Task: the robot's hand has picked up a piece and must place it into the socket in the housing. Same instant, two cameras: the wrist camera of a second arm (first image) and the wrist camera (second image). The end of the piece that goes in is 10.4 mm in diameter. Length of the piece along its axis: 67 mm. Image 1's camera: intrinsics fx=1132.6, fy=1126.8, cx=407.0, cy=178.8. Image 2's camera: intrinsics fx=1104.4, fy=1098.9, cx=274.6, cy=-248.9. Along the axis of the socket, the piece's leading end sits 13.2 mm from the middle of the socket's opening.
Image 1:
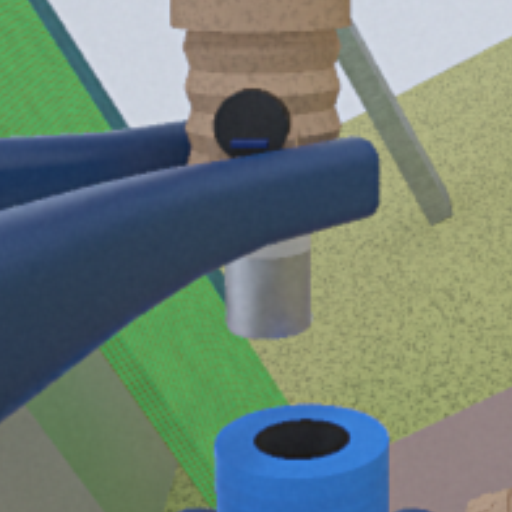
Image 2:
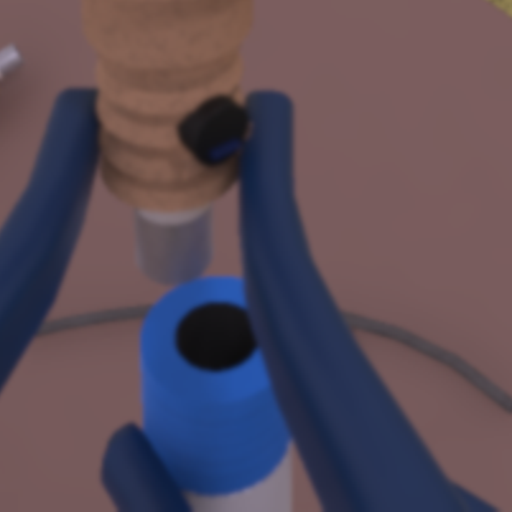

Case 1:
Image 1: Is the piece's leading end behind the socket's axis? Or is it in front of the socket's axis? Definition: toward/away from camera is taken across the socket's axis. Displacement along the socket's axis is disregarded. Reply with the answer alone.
behind
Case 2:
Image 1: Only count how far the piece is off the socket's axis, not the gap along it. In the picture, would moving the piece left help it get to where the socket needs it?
No
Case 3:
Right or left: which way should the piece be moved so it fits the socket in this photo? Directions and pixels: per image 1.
right
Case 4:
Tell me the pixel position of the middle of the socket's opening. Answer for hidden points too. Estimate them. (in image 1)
(302, 438)
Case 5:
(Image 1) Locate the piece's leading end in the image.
(269, 325)
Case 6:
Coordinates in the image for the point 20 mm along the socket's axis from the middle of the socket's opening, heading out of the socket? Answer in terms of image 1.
(299, 281)
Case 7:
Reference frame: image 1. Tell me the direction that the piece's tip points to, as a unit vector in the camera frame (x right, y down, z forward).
[0.00, 0.98, 0.20]
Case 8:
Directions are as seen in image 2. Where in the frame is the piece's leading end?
(174, 256)
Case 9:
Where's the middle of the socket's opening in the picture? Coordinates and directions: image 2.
(217, 335)
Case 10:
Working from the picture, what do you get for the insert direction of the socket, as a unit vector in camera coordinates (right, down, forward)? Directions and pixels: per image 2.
[-0.01, 0.95, 0.33]
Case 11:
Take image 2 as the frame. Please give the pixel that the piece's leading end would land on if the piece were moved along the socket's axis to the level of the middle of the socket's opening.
(176, 332)
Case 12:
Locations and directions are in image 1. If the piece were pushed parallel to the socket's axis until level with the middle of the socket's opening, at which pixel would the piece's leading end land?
(272, 425)
